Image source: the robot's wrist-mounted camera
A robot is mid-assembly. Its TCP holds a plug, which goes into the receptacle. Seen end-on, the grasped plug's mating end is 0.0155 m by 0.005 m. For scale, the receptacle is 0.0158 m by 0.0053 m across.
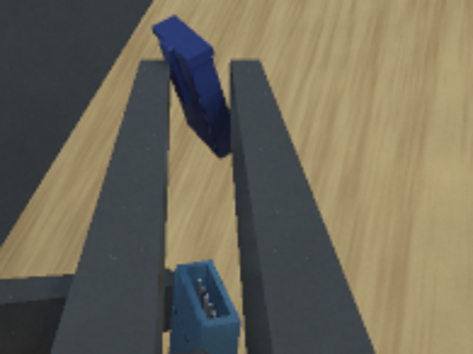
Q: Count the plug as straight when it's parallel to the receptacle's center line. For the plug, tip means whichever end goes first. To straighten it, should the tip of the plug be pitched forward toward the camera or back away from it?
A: The tip should be pitched forward toward the camera.

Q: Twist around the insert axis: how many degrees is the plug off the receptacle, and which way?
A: 8.3°, counterclockwise

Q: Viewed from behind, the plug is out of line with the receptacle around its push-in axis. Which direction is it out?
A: Counterclockwise

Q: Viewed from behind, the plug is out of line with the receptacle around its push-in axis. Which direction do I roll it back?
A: Clockwise

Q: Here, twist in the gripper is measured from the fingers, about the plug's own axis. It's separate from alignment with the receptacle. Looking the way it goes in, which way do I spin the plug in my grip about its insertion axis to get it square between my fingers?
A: Clockwise

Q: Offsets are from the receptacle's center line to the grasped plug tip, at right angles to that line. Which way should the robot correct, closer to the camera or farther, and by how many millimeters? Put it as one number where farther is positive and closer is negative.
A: -5.4 mm

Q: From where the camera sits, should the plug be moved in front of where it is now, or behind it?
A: in front

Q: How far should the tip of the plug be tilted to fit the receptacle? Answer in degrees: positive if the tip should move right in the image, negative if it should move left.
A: -18.8°

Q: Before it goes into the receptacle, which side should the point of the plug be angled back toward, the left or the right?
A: It should be angled back toward the left.

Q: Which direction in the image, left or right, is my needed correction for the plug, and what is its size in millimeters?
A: Right, 1.8 mm

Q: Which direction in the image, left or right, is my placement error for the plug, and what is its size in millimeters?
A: Left, 1.8 mm

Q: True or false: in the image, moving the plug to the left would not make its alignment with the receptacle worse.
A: False
